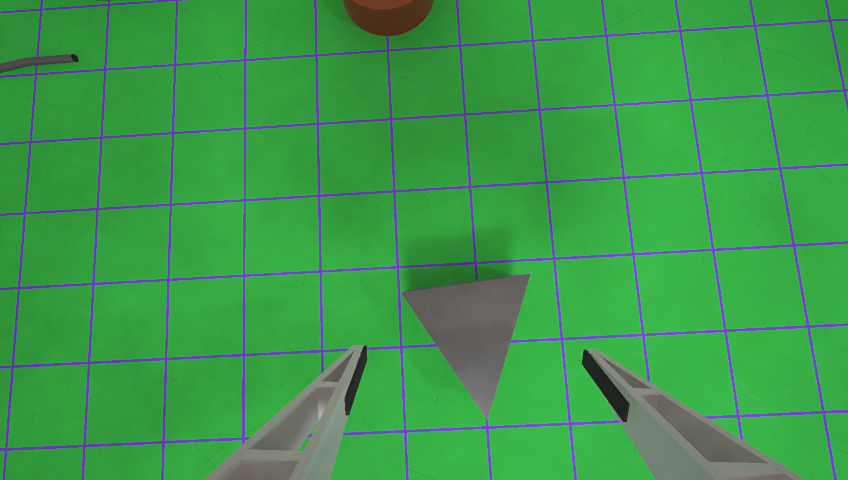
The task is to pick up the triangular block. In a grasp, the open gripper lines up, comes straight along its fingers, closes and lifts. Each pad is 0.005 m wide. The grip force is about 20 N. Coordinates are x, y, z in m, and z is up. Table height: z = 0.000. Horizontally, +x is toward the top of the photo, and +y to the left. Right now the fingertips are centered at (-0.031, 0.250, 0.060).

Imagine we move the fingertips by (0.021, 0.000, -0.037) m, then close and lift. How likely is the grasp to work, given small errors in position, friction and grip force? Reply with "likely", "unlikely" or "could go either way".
likely

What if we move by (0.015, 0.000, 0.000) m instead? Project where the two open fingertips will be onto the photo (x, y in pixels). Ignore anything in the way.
(368, 306) and (579, 309)
